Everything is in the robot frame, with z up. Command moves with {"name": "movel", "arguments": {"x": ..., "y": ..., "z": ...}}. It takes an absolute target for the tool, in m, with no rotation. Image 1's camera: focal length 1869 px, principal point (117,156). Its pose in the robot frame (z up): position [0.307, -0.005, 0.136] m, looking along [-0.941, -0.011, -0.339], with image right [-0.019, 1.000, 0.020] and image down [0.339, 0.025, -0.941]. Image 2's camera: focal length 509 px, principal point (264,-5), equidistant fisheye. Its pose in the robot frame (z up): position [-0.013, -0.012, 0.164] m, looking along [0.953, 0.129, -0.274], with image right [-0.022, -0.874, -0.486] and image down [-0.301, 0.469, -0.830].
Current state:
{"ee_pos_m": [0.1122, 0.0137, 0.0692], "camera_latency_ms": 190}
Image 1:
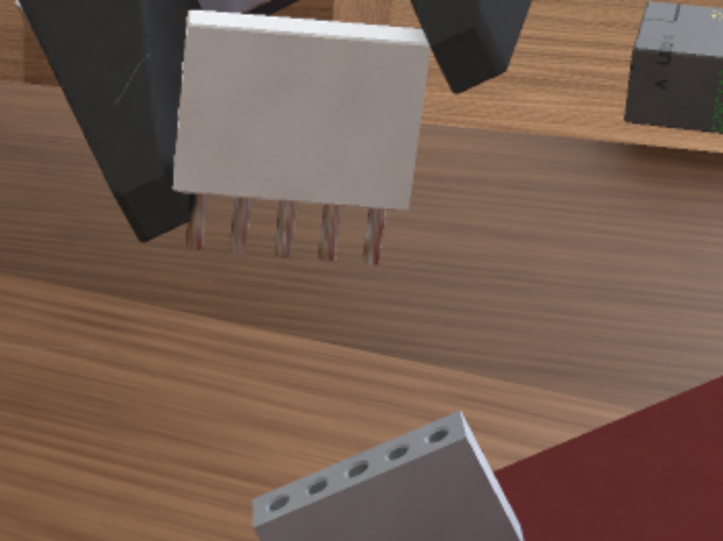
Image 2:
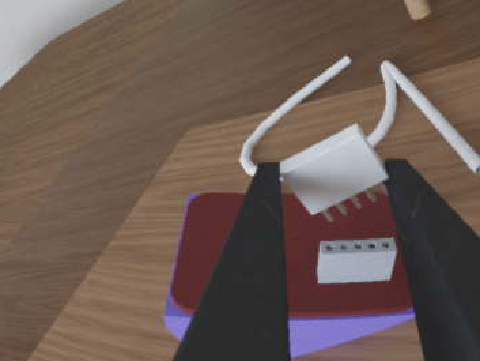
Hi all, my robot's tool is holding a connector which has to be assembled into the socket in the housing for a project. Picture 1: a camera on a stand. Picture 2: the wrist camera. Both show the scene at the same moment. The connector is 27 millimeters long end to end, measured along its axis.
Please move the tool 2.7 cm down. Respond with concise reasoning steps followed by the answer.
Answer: Now at [0.1122, 0.0137, 0.0692]
Move by [0.0000, 0.0000, -0.0270]
x: 0.1122 + 0.0000 = 0.1122
y: 0.0137 + 0.0000 = 0.0137
z: 0.0692 - 0.0270 = 0.0422
Answer: {"name": "movel", "arguments": {"x": 0.1122, "y": 0.0137, "z": 0.0422}}

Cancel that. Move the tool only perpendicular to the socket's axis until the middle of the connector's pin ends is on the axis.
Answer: {"name": "movel", "arguments": {"x": 0.1181, "y": 0.0106, "z": 0.0676}}

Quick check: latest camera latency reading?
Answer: 190 ms
